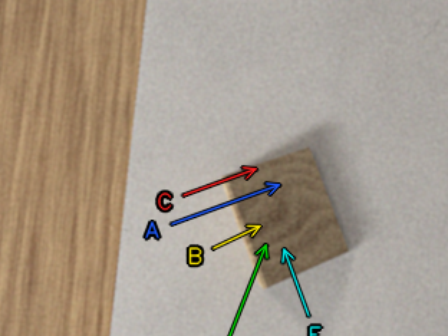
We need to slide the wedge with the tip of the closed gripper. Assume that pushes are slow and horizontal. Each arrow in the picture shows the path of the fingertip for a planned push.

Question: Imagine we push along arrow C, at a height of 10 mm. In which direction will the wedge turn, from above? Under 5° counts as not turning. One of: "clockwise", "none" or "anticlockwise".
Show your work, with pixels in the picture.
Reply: The push goes from (183, 195) to (255, 169).
In the picture, it goes mostly right.
The center of mass is at (273, 219).
The push's line passes above the center of mass.
Pushing right, above the center of mass, turns it clockwise.
Answer: clockwise
